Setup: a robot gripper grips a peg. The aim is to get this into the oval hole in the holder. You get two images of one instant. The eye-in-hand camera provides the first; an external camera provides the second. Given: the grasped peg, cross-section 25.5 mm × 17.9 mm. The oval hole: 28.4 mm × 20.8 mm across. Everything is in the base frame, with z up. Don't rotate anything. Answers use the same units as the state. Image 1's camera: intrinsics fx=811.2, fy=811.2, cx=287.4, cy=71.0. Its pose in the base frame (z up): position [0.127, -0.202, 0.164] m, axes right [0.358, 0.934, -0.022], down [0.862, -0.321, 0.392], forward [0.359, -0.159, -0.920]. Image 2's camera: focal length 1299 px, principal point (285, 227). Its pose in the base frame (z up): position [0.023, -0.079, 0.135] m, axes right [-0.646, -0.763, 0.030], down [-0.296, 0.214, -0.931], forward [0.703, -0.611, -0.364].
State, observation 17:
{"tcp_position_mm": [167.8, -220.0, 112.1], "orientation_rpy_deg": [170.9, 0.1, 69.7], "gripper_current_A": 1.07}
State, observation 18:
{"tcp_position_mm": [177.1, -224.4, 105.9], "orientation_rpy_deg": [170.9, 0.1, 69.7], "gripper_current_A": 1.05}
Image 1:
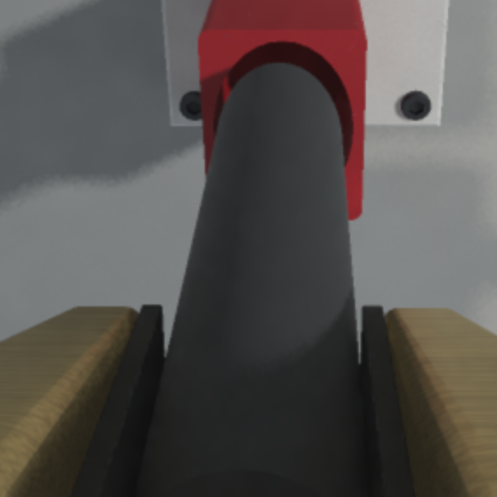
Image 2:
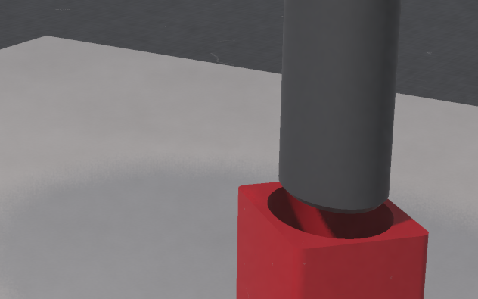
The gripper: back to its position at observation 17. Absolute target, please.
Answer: [167.8, -220.0, 112.1]
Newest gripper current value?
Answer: 1.05 A
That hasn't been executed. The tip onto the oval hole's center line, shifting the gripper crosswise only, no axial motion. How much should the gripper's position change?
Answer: [0.2, 0.4, 0.0]
